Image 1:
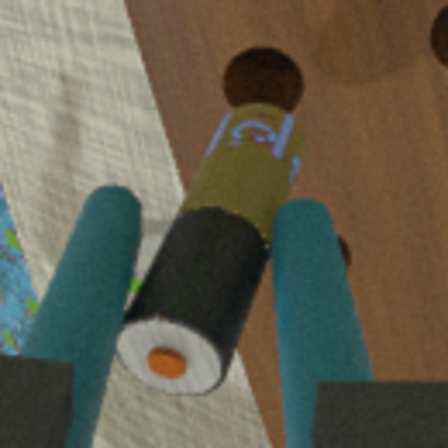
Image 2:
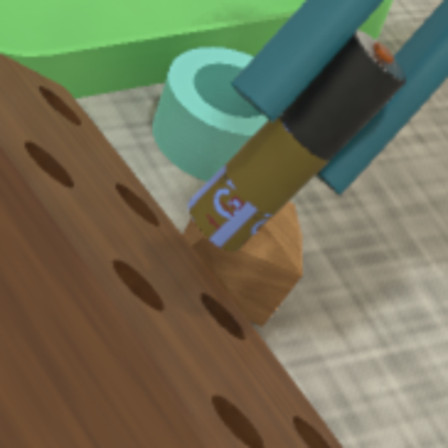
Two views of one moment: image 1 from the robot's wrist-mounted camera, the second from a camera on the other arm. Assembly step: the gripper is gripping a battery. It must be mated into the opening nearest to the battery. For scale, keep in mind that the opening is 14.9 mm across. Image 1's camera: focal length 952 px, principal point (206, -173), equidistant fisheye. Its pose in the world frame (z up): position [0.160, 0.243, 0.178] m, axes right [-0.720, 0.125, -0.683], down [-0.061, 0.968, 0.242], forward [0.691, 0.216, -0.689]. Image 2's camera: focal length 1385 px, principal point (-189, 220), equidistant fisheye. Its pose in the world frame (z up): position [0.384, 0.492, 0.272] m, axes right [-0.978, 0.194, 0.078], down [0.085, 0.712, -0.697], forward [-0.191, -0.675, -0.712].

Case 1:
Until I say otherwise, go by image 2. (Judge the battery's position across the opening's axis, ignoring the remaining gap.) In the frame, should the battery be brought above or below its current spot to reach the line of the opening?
Above
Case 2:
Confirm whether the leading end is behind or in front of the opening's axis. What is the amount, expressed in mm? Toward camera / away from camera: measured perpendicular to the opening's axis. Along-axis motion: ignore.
0 mm
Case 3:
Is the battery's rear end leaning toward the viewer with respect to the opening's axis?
Yes
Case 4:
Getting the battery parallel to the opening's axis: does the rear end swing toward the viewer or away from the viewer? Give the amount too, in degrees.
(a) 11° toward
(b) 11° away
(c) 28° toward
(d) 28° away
b
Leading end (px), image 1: (263, 140)
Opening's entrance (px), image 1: (263, 84)
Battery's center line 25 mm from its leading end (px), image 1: (223, 235)
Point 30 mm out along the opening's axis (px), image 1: (243, 157)
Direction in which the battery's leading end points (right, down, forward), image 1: [0.27, -0.25, 0.93]
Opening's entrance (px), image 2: (138, 285)
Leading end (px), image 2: (213, 226)
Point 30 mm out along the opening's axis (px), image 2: (238, 182)
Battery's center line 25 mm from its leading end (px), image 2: (295, 143)
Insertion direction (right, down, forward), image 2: [-0.60, 0.70, 0.38]
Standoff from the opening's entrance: 20 mm
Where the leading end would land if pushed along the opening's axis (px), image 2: (147, 293)
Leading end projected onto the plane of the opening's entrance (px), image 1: (273, 93)
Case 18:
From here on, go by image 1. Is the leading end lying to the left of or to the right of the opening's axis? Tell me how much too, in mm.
2 mm right
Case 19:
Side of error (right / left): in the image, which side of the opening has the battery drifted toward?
Right
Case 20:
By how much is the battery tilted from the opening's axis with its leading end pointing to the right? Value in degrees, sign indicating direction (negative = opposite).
5
